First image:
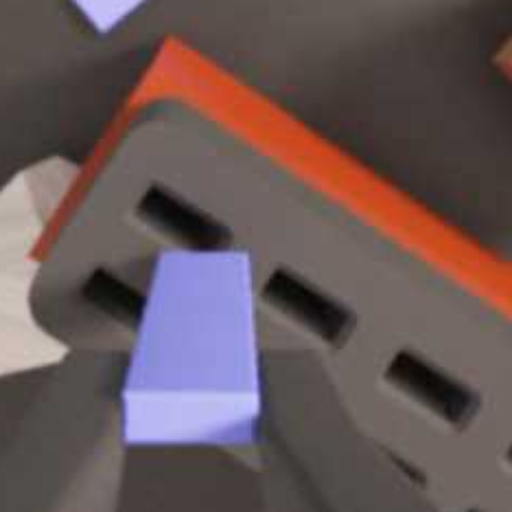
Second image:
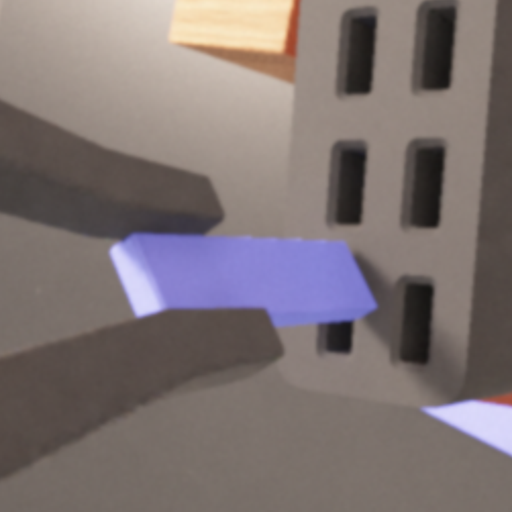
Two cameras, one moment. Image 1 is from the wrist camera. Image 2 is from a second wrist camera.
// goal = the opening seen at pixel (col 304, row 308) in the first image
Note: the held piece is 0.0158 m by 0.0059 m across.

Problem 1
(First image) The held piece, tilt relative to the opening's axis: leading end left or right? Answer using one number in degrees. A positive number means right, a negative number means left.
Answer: 1.6
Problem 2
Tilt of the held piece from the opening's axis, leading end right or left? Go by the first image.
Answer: Right
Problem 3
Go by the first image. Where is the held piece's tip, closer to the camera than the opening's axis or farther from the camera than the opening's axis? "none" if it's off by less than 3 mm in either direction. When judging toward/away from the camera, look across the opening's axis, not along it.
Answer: Closer
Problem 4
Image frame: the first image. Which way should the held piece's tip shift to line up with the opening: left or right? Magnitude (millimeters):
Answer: 16.7 mm right
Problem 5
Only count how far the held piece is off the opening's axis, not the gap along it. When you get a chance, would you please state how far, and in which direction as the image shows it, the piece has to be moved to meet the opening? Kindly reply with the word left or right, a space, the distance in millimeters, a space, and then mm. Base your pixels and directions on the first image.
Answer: right 16.7 mm
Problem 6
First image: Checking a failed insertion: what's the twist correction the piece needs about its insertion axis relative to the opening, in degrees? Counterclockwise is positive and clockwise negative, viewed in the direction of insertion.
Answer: -33.1°
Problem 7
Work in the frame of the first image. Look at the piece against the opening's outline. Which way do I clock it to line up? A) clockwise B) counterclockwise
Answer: A
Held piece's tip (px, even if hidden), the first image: (203, 267)
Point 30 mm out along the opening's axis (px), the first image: (325, 371)
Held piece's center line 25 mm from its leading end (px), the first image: (199, 310)
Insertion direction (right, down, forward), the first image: [-0.04, -0.03, 1.00]
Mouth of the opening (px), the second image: (347, 185)
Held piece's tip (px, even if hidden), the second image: (351, 280)
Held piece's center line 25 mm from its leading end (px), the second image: (285, 282)
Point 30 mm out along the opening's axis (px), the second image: (267, 169)
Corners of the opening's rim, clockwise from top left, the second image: (337, 147), (364, 146), (358, 225), (331, 224)
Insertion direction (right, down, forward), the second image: [0.61, 0.00, 0.80]
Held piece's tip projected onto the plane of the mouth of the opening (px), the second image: (354, 280)
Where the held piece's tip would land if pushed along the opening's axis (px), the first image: (203, 265)
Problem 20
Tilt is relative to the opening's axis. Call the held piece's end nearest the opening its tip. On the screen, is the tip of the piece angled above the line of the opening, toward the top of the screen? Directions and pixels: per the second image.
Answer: Yes
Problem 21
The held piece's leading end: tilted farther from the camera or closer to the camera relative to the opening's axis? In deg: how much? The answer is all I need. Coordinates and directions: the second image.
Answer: 0.3° farther
